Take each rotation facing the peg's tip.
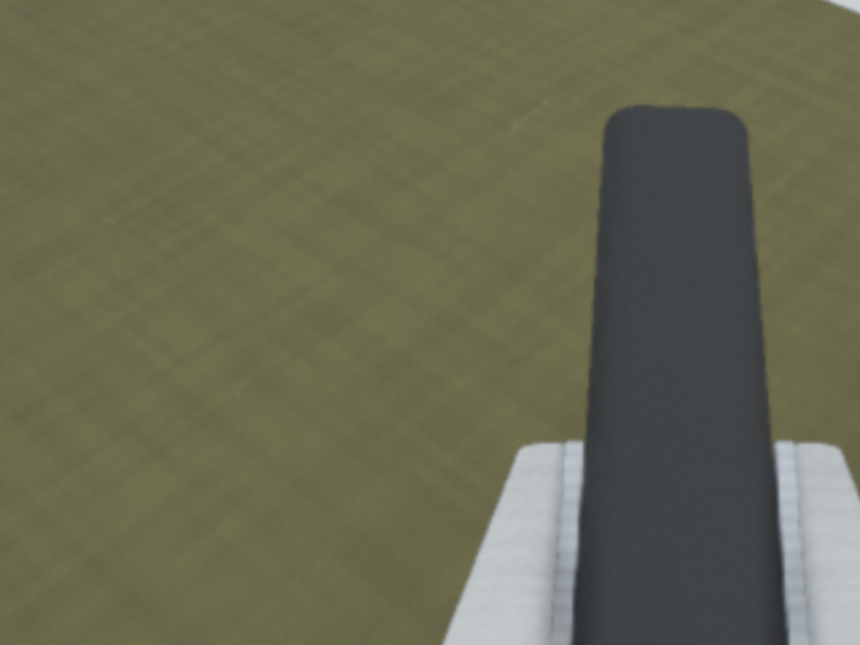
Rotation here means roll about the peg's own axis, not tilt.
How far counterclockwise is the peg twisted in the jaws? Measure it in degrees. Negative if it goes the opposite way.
3
